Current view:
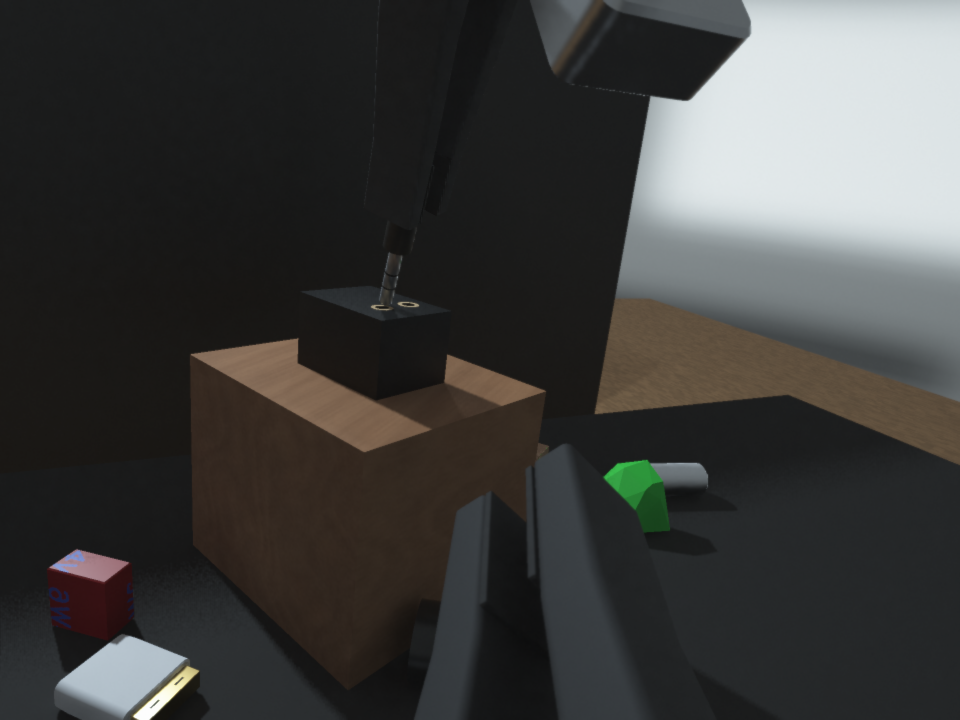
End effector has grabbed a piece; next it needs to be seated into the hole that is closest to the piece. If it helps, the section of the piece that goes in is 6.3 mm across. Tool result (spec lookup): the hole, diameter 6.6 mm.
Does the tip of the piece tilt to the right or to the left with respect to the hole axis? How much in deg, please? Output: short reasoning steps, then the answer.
Tip at (385, 302)
30 mm back along its center line: (397, 247)
If it were straight, that would be at (389, 239)
The difference has a component of 7.7 px to the right
At about 2.22 px/mm, that's 7.7 / 2.22 = 3.5 mm
Its back end leans asin(3.5 / 30) = 7° that way, so its tip points to the left
So: 7 deg left
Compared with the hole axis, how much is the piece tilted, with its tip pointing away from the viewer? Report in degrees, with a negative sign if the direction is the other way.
21
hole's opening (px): (382, 307)
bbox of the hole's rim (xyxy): [375, 305, 389, 309]
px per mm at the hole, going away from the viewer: 0.5
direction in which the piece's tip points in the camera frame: [-0.27, 0.78, 0.57]
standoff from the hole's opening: 1.3 mm
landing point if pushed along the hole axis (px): (385, 305)
